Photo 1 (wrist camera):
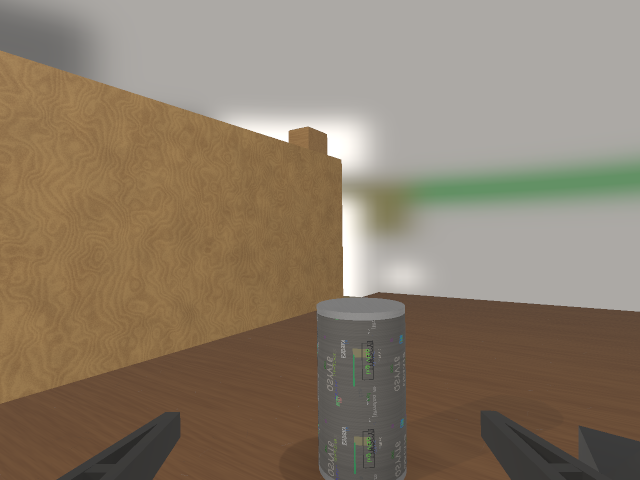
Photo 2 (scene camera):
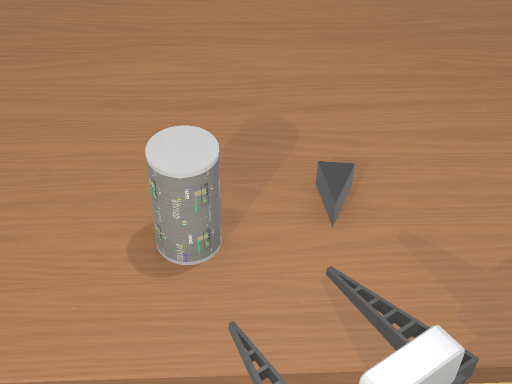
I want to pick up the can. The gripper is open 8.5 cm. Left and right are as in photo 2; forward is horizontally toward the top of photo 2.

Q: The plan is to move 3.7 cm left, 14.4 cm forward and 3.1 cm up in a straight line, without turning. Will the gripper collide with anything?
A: No
